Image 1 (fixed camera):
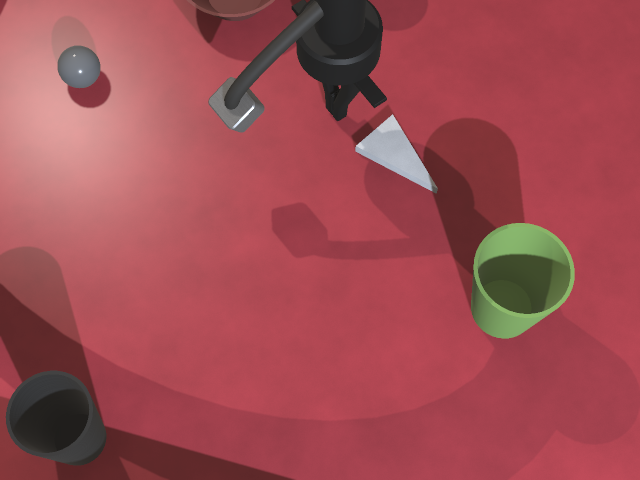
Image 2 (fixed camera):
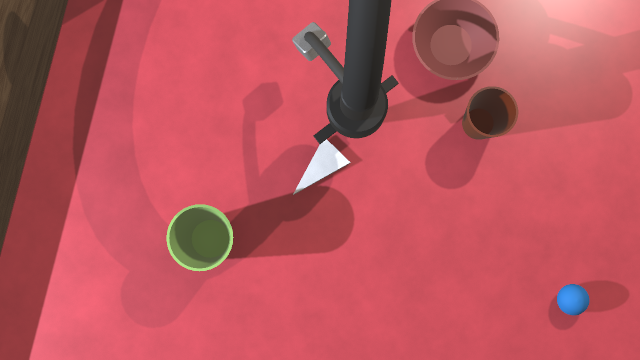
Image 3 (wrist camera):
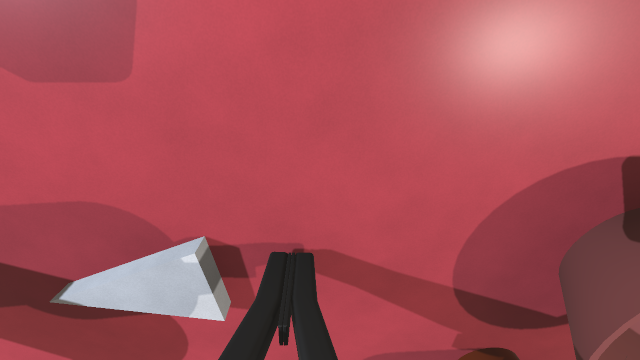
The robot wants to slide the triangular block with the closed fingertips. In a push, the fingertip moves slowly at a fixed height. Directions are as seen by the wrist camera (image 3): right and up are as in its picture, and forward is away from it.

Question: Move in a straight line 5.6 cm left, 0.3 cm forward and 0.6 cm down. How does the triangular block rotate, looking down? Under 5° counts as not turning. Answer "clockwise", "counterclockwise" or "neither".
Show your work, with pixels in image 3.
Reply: The push goes from [292, 261] to [184, 271].
In image 3, it goes mostly left.
The center of mass is at [162, 284].
The push's line passes above the center of mass.
Pushing left, above the center of mass, turns it counterclockwise.
Answer: counterclockwise

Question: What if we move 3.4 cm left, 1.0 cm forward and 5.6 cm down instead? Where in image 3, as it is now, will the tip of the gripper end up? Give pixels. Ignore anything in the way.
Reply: [231, 357]

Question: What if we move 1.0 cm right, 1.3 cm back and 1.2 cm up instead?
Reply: [309, 243]

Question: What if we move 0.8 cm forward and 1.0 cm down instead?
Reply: [293, 274]
